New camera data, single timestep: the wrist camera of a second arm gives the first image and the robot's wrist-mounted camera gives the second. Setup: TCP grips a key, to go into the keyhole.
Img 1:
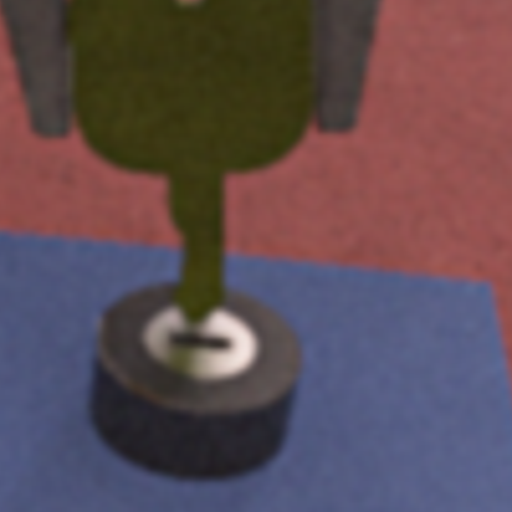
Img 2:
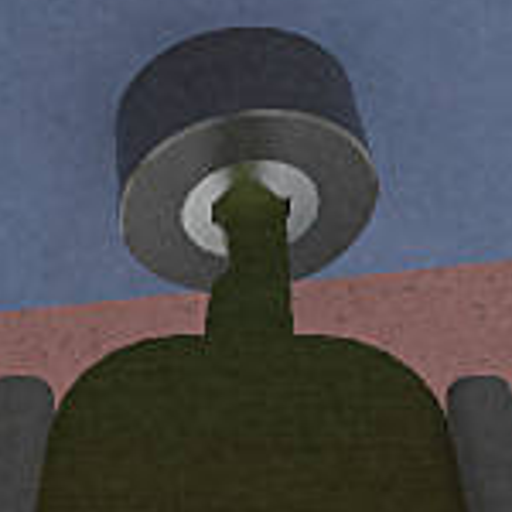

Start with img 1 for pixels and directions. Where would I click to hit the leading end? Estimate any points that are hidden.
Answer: x=196, y=321

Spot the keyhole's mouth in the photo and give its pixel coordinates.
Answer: x=200, y=341

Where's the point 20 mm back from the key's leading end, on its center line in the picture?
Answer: x=194, y=162

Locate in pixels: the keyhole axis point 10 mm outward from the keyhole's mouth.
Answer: x=210, y=273

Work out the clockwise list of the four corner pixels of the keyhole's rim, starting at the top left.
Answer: x=168, y=331, x=231, y=337, x=232, y=351, x=168, y=345

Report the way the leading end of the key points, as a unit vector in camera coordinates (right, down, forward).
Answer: [0.08, 0.86, 0.50]

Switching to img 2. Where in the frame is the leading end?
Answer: x=247, y=189

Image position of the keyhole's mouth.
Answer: x=250, y=209

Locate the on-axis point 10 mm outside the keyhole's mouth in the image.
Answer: x=266, y=306

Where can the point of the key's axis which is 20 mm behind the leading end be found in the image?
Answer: x=249, y=360

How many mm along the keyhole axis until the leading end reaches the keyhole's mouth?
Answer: 0 mm

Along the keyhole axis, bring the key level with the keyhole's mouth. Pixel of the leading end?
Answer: x=246, y=185

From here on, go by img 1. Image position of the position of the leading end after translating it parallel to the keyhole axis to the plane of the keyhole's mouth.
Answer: x=196, y=324

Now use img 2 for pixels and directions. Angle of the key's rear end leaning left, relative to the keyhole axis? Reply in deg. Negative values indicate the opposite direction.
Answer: 6

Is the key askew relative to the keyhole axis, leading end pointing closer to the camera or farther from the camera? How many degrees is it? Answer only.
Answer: 14° farther

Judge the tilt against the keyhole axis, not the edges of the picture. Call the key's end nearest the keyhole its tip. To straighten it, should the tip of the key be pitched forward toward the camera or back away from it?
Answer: The tip should be pitched forward toward the camera.

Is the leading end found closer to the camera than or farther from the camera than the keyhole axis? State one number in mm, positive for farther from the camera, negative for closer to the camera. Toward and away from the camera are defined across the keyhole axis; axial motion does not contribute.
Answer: -3

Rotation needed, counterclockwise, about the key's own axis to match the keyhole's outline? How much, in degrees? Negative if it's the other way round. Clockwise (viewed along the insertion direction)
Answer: 0
